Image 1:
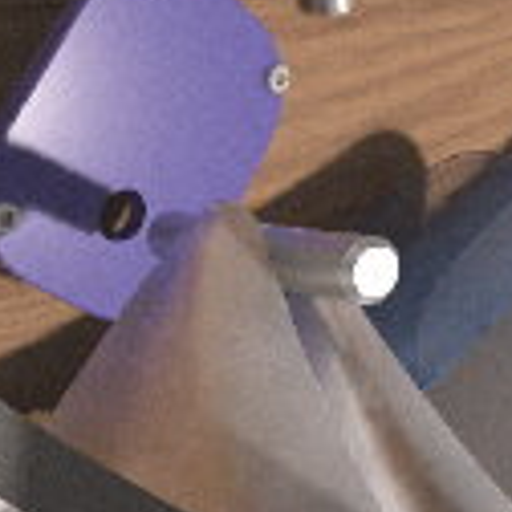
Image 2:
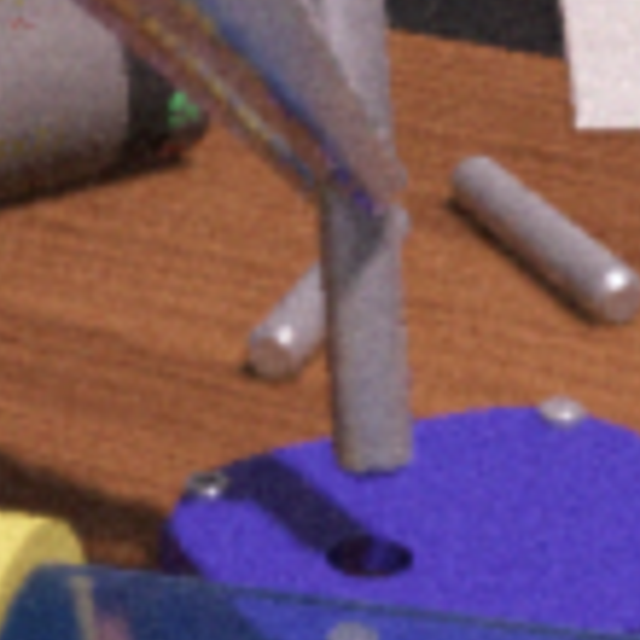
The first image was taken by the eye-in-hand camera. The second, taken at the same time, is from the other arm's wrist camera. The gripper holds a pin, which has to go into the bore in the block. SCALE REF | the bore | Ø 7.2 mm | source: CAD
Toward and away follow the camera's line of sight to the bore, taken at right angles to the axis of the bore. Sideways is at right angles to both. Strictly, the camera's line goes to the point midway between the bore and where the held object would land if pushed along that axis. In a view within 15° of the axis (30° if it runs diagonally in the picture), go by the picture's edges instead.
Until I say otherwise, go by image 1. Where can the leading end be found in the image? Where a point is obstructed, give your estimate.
(168, 235)
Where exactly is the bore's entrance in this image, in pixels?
(122, 215)
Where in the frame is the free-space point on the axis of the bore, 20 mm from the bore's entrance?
(236, 259)
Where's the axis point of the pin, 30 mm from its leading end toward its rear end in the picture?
(315, 262)
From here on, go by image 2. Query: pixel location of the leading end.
(374, 473)
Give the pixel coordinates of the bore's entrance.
(369, 557)
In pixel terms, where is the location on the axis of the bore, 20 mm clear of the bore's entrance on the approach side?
(376, 333)
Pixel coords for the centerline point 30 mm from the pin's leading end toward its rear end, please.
(348, 94)
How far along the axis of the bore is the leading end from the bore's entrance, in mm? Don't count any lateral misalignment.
8.1 mm
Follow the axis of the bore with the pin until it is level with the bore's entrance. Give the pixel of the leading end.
(372, 561)
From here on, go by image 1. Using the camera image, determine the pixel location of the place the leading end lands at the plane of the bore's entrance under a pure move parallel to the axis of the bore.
(125, 218)
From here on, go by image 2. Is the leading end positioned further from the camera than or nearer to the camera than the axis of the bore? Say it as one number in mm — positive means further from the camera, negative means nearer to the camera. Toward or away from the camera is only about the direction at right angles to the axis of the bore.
-0.7
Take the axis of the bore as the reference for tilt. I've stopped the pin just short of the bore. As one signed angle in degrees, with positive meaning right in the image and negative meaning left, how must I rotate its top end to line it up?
6°
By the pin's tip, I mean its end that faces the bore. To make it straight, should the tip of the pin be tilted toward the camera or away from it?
The tip should be tilted 16° away from the camera.
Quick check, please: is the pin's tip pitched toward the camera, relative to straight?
Yes
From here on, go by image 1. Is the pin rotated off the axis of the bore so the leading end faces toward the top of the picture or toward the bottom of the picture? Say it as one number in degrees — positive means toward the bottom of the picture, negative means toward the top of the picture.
4
